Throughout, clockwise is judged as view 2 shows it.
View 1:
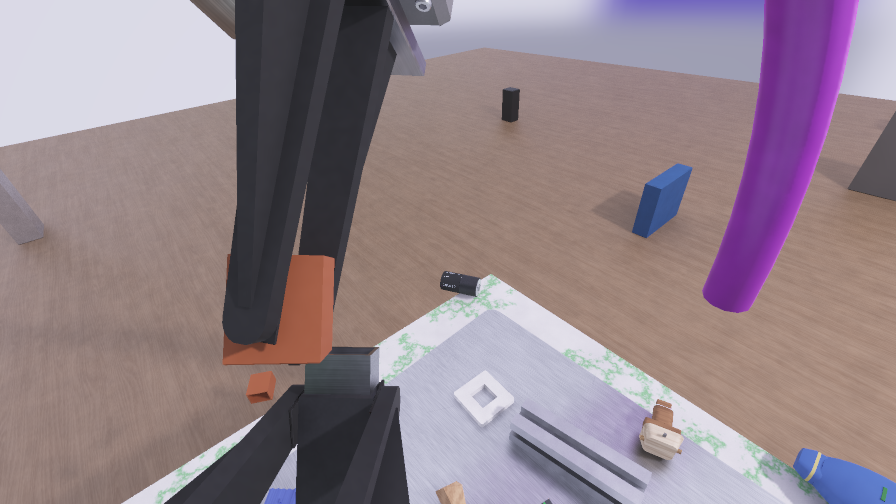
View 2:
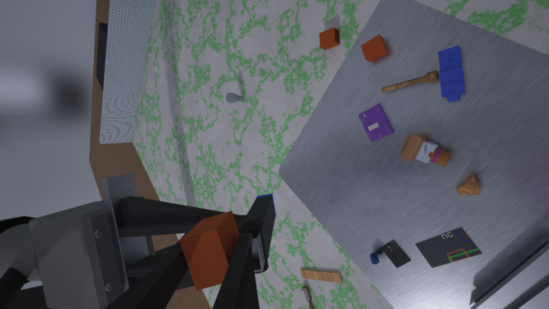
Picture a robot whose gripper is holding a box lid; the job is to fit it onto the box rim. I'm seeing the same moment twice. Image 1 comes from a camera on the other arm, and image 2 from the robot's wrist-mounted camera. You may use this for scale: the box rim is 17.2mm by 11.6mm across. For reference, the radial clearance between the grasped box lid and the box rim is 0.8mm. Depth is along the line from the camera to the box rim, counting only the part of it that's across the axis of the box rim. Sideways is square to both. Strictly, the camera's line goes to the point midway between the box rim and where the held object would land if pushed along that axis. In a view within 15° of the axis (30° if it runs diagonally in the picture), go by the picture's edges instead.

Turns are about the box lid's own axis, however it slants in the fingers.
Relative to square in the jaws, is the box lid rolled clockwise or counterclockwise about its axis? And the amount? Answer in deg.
17.9° counterclockwise
